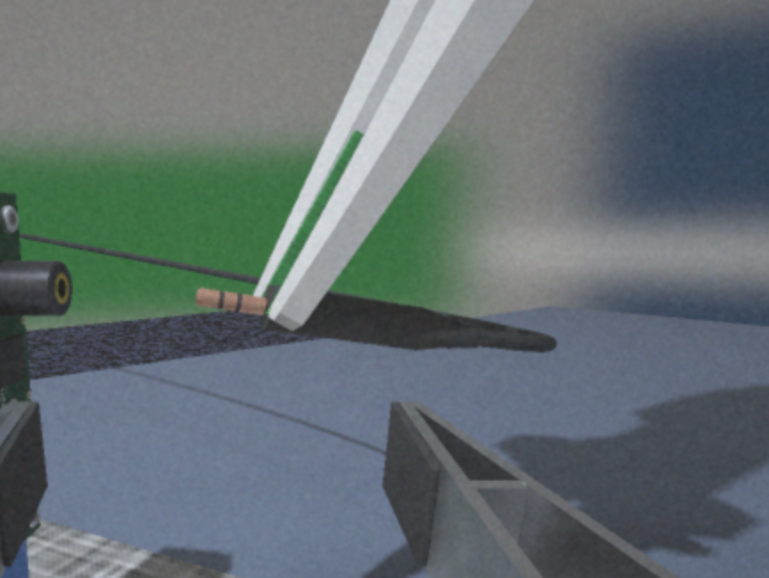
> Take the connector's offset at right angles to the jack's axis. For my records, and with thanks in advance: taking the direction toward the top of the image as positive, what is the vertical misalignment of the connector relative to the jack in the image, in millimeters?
-1.3 mm

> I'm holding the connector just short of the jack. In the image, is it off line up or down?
down

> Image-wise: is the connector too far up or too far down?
Too far down

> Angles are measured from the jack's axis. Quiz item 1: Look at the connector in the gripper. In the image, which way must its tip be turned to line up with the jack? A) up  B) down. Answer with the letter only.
B

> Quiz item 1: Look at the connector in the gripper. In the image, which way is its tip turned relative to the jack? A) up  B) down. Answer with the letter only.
A

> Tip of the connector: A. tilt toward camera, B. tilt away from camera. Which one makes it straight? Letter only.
B

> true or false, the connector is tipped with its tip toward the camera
true

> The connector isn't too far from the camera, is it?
Yes, it is.
